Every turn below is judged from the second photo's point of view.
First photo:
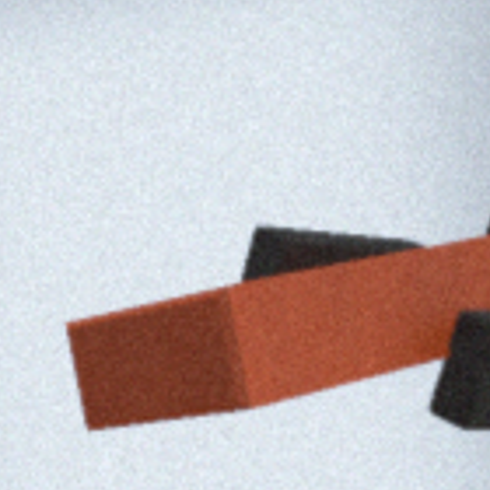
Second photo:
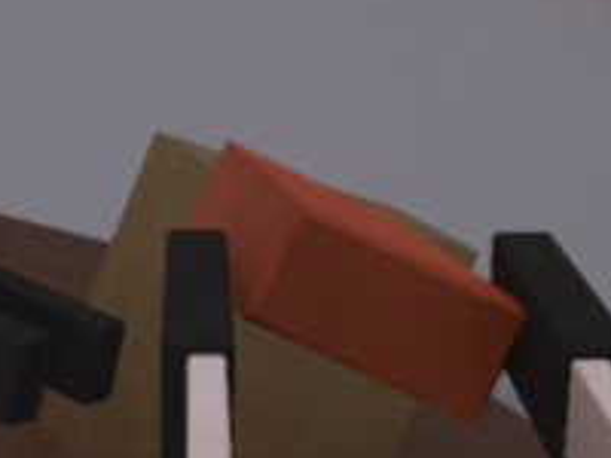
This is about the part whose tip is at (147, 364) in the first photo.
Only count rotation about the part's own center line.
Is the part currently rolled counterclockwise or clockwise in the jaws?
clockwise

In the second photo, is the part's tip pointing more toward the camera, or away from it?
away
